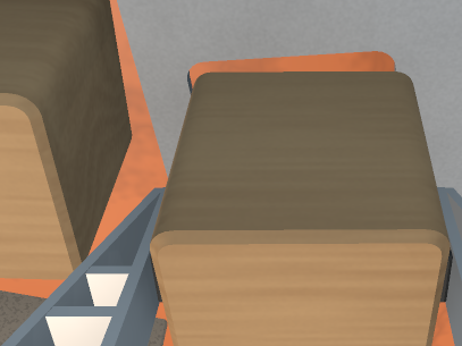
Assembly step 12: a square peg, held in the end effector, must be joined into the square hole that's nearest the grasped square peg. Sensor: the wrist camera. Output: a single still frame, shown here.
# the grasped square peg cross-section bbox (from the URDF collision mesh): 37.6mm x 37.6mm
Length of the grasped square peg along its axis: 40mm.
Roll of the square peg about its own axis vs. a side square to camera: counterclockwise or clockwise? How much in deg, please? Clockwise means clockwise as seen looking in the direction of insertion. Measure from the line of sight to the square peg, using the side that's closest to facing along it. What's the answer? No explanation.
counterclockwise, 2°
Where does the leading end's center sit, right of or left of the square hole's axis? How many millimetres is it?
right, 1.4 mm
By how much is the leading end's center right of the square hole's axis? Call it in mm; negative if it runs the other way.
+1.4
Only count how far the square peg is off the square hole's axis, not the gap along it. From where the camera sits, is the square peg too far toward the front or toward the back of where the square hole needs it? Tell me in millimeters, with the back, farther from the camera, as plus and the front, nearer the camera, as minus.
-1.7 mm
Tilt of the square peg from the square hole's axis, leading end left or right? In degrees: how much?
0°
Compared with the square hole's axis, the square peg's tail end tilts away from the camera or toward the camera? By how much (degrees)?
0°
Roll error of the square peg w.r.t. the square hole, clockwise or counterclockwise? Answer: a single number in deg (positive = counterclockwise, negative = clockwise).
-4
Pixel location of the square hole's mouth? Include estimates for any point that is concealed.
(298, 141)
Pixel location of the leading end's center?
(305, 155)
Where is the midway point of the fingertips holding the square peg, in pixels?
(304, 209)
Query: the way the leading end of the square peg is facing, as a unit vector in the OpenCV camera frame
[-0.01, -0.64, 0.77]
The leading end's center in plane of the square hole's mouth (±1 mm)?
no
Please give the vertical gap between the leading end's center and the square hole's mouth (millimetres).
6.5 mm
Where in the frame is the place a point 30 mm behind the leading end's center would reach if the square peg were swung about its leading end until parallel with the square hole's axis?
(303, 277)
